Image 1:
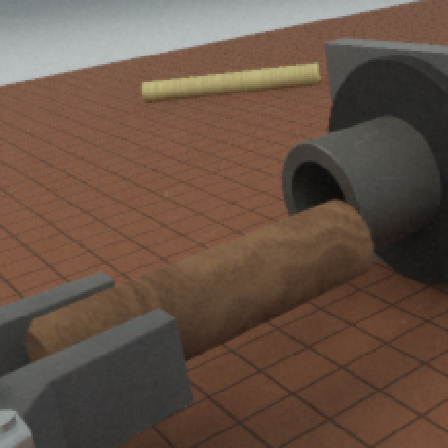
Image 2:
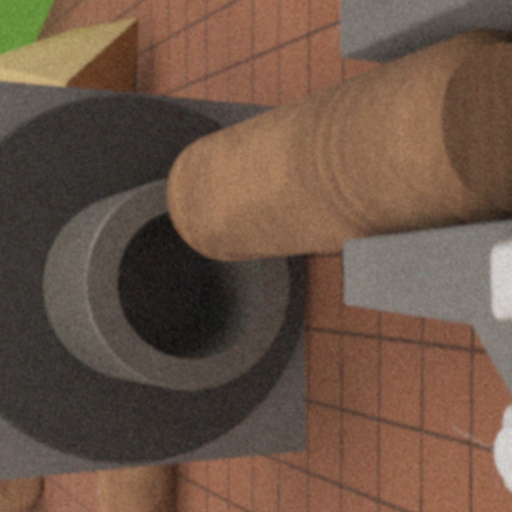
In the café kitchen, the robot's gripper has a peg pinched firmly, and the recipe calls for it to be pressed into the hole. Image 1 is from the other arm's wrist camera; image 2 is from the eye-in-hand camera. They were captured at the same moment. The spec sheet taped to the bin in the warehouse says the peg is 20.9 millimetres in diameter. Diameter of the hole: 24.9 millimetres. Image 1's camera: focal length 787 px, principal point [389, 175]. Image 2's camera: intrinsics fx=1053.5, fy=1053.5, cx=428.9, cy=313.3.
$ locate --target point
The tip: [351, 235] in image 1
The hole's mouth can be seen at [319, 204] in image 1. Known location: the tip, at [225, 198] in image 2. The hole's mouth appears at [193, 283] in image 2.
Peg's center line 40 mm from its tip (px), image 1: [218, 294]
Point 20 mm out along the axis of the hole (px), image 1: [258, 229]
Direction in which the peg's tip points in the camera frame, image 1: [0.73, -0.29, 0.62]
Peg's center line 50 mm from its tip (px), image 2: [370, 162]
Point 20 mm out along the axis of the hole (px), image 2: [238, 280]
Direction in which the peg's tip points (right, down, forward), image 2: [-0.53, 0.00, 0.85]
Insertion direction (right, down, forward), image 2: [-0.53, 0.00, 0.85]
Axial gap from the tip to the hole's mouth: 1.4 mm
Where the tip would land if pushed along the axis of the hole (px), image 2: [222, 199]
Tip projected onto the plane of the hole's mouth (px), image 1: [355, 233]
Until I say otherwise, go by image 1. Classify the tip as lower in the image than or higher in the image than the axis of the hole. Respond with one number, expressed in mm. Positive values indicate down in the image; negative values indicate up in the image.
10.8
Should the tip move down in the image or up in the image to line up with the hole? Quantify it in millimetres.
Up, 10.8 mm
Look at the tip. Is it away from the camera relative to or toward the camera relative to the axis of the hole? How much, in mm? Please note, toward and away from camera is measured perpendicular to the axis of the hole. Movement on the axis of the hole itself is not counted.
Toward, 10.3 mm
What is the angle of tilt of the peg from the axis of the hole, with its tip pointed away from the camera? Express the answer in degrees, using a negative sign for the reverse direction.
0
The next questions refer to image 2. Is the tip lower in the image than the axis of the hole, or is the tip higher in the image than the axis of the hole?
Higher
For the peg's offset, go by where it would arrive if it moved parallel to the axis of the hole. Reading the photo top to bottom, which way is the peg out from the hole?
Toward the top
